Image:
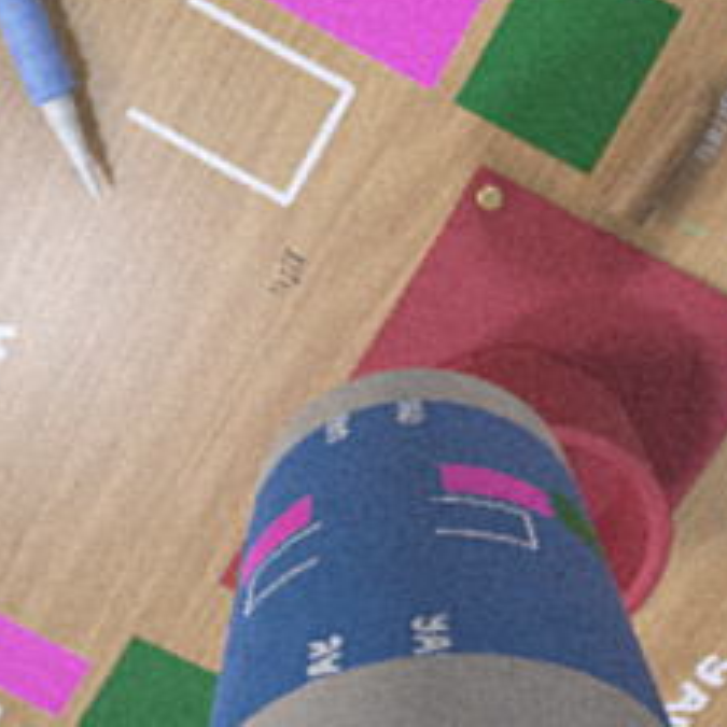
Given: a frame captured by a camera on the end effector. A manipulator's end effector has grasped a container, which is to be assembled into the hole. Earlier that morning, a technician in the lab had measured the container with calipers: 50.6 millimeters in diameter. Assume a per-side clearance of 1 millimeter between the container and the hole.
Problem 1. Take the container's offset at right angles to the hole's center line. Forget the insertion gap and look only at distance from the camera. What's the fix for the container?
Move it away from the camera.

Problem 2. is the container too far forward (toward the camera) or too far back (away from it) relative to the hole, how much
too far forward, 42.1 mm

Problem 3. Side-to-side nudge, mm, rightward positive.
19.4 mm
